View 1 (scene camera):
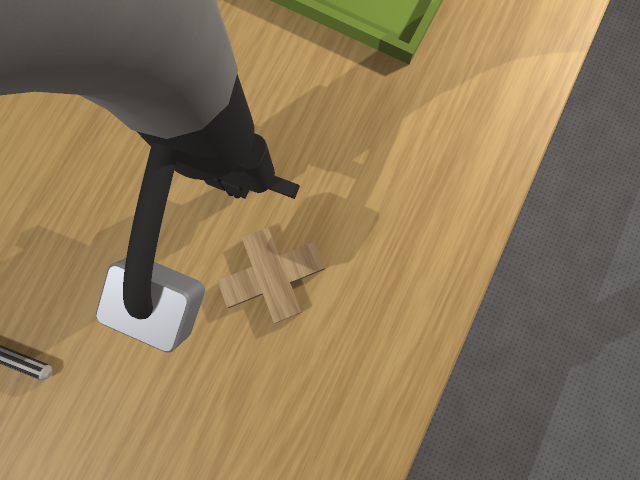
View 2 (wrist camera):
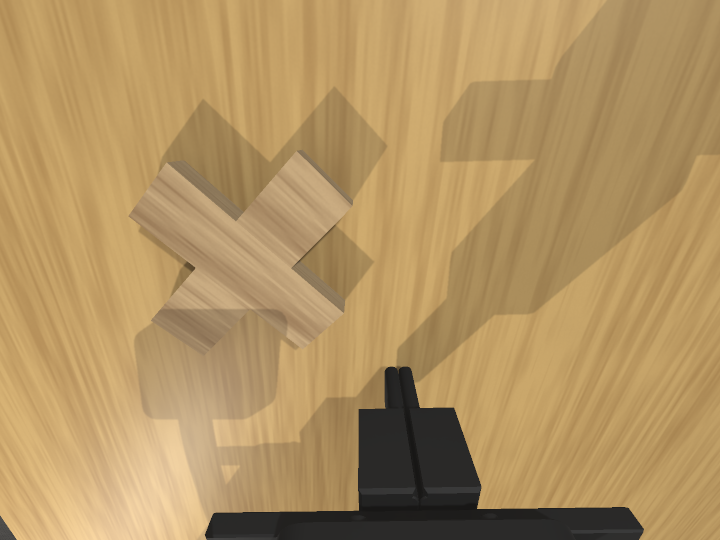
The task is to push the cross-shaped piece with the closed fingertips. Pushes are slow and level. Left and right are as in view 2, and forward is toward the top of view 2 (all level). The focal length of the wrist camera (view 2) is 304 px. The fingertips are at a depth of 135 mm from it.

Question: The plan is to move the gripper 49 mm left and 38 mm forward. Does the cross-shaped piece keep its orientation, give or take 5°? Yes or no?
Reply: No

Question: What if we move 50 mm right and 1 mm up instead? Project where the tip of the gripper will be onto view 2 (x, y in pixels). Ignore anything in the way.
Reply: [510, 386]

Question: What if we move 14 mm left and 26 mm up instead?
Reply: [368, 437]
